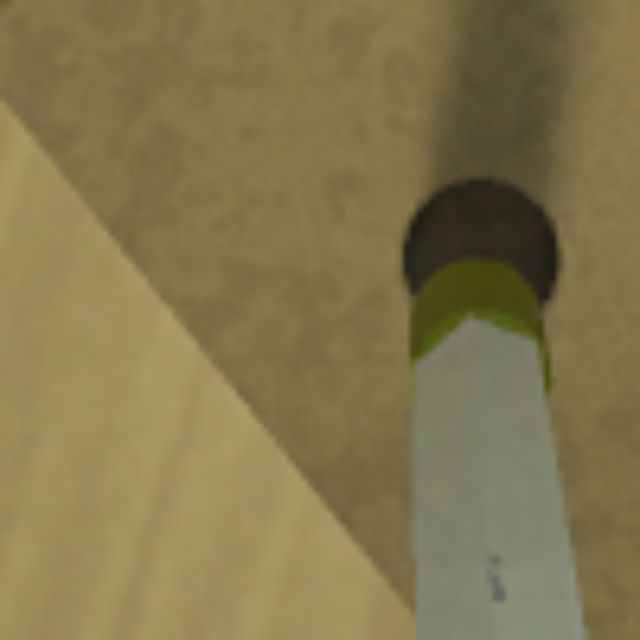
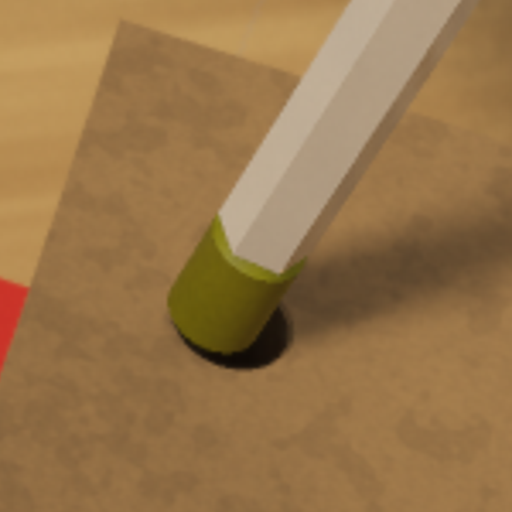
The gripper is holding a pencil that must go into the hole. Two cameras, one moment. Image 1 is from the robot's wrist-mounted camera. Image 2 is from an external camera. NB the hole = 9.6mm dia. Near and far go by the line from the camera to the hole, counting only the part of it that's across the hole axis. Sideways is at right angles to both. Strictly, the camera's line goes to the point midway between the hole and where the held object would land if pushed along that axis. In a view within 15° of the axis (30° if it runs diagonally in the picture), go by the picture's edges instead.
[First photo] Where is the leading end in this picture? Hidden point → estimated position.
(475, 321)

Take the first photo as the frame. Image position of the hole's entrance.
(480, 261)

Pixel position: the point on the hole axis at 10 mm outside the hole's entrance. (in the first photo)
(466, 329)

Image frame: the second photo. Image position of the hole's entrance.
(232, 321)

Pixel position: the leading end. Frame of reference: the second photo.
(209, 319)

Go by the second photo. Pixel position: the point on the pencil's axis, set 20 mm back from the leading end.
(304, 171)

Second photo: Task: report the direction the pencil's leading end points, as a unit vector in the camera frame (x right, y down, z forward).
[-0.24, 0.63, 0.74]

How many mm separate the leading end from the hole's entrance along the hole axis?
1.7 mm

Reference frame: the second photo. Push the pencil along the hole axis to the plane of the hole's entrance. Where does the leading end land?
(204, 332)

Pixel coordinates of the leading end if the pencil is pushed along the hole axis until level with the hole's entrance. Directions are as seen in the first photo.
(477, 310)

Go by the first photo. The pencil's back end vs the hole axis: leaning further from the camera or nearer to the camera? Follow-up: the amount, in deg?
nearer, 6.3°

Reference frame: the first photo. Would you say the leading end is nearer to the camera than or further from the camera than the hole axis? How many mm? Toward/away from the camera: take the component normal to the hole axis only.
further, 2.9 mm

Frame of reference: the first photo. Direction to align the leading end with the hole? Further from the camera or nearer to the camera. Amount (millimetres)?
nearer, 2.9 mm

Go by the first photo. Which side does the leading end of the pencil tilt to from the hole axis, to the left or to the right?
left

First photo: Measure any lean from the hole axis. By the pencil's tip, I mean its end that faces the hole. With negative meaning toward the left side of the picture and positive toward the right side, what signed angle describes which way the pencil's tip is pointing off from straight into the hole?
-5.0°

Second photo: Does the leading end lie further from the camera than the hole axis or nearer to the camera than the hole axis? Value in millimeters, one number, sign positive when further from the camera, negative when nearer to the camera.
-2.3

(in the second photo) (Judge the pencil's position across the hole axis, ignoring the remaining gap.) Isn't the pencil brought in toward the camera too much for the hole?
Yes
